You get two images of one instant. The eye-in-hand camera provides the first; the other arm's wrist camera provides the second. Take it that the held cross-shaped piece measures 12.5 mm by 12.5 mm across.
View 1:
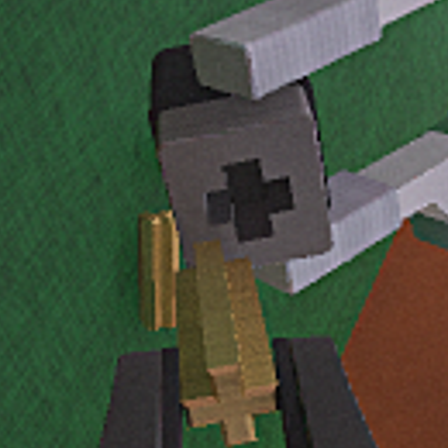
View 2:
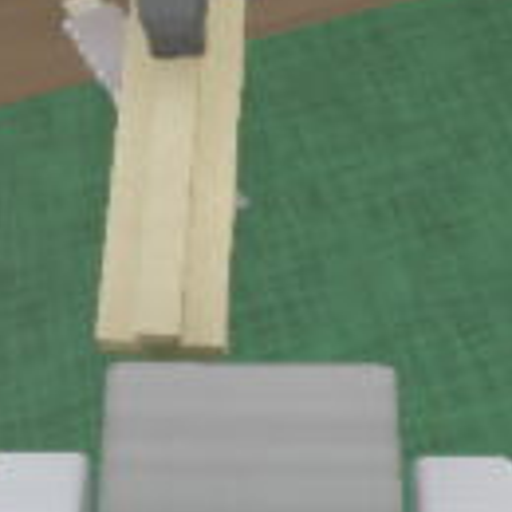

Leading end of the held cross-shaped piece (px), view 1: [213, 273]
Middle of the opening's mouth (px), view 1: [248, 201]
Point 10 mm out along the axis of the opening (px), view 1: [253, 231]
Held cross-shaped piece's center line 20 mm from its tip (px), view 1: [222, 337]
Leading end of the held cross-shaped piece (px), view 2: [160, 355]
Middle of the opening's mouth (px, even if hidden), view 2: [251, 394]
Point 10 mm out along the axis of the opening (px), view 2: [252, 279]
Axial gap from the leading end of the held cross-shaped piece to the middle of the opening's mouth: 4.9 mm
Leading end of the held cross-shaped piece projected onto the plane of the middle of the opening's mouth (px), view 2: [158, 411]
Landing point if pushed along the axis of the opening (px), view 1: [212, 258]

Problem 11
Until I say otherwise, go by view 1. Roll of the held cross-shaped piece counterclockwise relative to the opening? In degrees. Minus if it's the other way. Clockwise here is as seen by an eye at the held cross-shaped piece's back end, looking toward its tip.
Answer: -1.4

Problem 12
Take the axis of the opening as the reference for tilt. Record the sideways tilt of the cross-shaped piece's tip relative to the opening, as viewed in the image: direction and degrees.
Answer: Left, 1.9°

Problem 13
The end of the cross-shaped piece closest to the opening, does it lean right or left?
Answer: It leans left.

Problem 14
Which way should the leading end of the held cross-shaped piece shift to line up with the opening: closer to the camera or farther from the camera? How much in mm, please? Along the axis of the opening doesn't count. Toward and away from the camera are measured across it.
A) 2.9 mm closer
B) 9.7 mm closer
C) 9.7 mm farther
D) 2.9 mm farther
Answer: B

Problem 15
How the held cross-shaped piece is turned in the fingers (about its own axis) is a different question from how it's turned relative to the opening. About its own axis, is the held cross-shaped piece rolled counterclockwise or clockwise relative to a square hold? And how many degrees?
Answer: 6.0° counterclockwise

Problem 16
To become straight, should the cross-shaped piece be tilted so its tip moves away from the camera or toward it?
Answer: It should be tilted so its tip moves toward the camera.

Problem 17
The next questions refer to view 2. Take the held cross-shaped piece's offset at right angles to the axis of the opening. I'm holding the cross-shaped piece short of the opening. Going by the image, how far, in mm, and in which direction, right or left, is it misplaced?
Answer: 8.7 mm, left

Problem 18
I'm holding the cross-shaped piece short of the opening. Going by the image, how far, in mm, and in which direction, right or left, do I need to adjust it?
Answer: 8.7 mm, right
